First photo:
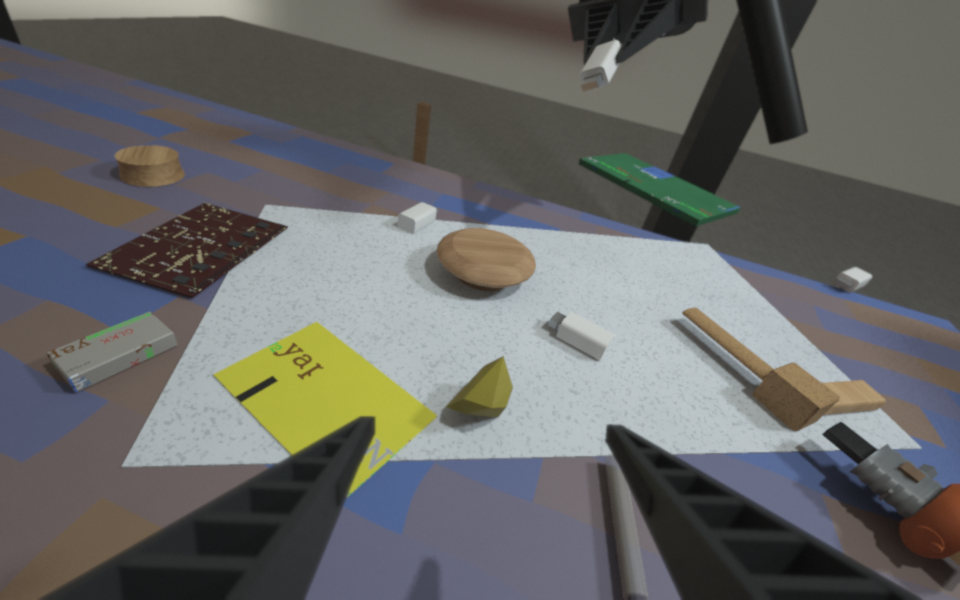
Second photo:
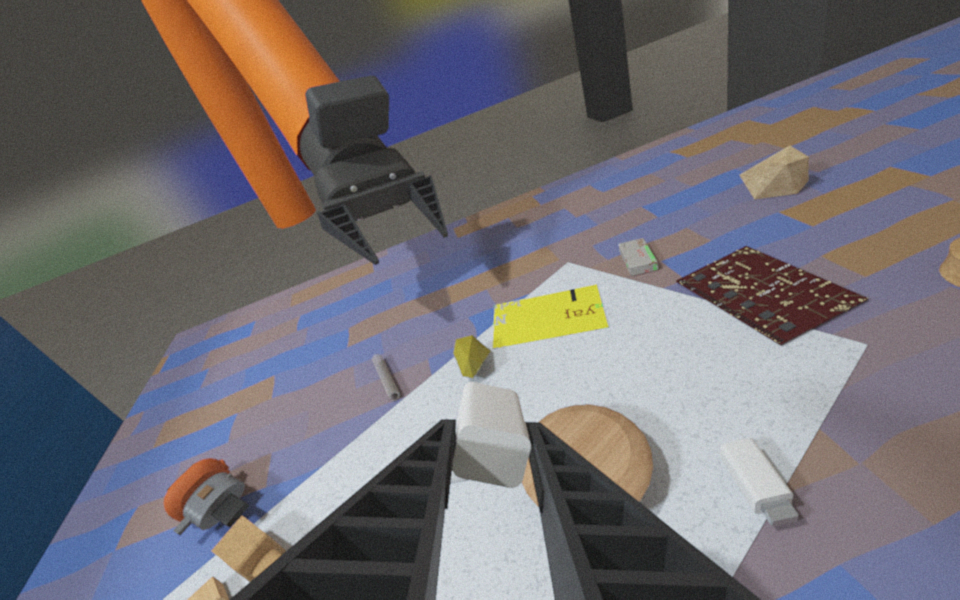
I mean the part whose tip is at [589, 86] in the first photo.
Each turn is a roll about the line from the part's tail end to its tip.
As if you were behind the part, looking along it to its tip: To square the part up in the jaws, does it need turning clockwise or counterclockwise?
counterclockwise
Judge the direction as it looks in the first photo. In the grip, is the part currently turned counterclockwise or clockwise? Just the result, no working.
counterclockwise
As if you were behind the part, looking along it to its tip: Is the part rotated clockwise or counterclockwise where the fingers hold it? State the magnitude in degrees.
clockwise, 10°
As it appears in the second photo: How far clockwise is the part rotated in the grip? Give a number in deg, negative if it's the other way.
10
